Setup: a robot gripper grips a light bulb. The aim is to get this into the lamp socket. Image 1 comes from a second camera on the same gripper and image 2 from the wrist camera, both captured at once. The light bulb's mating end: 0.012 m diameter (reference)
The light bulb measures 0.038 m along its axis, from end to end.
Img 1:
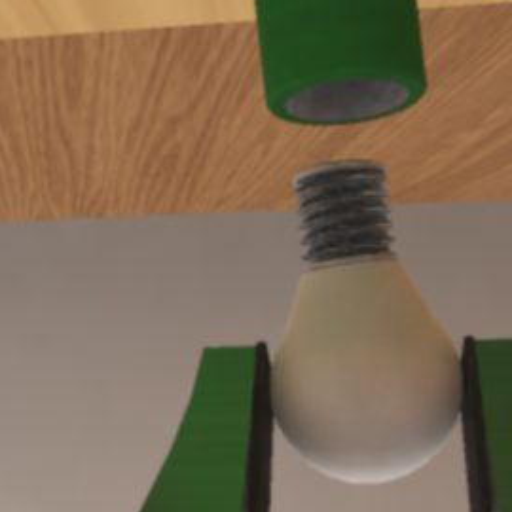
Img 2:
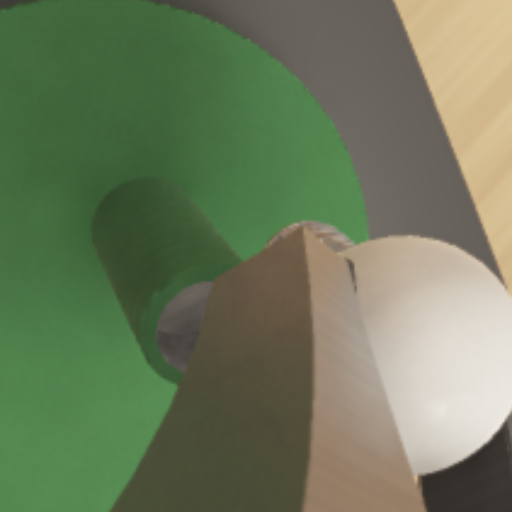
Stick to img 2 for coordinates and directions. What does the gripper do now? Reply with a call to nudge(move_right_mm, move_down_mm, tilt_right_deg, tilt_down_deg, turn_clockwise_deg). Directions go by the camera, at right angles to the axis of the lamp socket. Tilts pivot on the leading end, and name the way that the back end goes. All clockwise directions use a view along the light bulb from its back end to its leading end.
nudge(-10.4, 8.7, 0, 1, 0)
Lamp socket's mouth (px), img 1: (347, 101)
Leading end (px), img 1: (339, 171)
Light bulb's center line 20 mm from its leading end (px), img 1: (359, 334)
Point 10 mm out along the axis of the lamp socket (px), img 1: (357, 195)
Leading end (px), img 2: (302, 266)
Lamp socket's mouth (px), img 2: (209, 329)
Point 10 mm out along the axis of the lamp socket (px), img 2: (233, 366)
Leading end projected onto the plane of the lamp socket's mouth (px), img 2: (290, 254)
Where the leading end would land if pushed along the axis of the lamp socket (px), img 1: (335, 139)
